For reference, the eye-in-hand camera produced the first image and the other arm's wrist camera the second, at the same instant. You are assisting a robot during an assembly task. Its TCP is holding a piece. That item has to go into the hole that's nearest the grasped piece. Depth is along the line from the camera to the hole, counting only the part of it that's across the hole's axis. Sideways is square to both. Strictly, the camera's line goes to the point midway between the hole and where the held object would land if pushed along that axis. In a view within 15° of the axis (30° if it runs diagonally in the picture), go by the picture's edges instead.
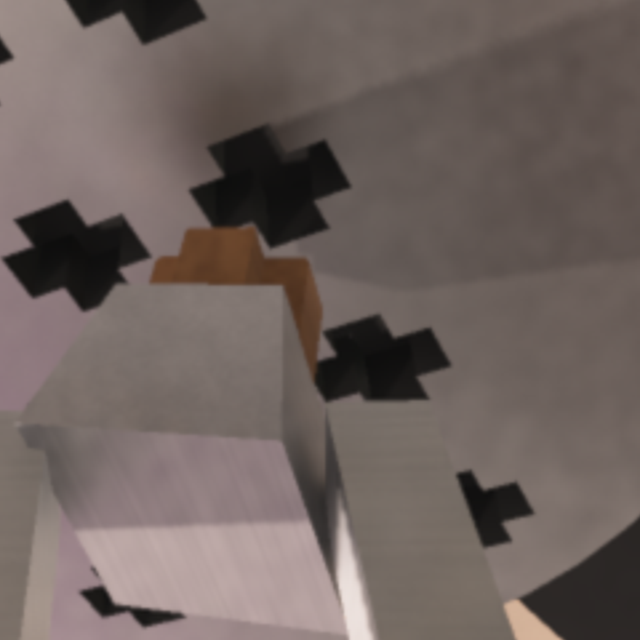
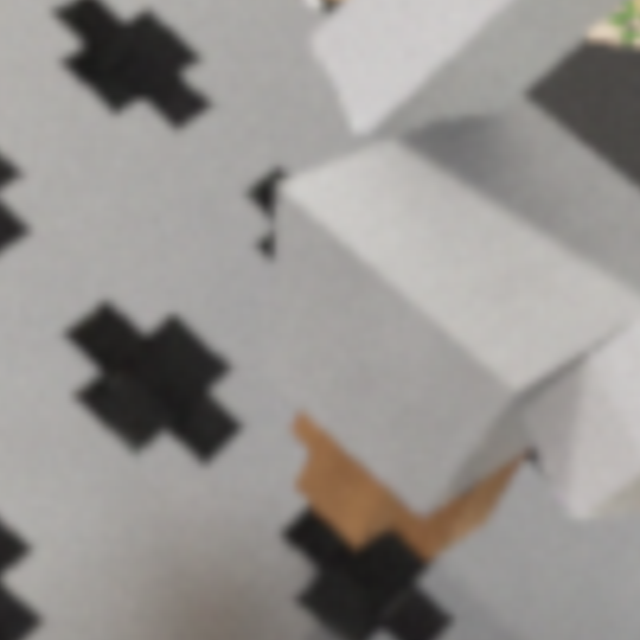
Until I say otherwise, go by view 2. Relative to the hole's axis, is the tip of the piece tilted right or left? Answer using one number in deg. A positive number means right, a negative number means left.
+12
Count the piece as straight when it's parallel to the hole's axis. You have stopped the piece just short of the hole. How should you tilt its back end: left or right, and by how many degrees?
Right, 12°
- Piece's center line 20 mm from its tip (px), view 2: (459, 338)
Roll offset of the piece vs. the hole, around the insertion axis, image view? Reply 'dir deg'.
cw 12
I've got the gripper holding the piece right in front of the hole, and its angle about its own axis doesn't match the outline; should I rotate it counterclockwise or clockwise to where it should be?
Rotate it 12° counterclockwise.
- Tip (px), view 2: (386, 482)
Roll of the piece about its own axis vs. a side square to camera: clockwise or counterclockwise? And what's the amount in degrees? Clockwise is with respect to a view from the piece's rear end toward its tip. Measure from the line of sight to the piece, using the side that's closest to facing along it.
Clockwise, 22 degrees
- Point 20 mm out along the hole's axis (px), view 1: (278, 297)
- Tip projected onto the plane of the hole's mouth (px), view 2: (322, 549)
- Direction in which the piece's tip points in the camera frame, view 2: [-0.34, 0.62, 0.71]
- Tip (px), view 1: (239, 279)
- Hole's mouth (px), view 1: (269, 188)
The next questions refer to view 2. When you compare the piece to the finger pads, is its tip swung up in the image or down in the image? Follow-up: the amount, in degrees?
Down, 14 degrees
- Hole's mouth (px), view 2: (368, 577)
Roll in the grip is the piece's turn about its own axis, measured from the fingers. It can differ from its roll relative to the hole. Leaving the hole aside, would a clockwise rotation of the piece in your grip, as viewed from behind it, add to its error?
No
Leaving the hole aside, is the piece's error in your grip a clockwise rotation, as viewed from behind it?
No
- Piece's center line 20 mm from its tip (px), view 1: (211, 417)
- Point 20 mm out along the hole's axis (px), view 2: (471, 475)
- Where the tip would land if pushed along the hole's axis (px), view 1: (236, 210)
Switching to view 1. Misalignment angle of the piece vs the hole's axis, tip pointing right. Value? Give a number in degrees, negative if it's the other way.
+11
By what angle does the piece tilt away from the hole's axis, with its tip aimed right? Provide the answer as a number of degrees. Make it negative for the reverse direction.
+11
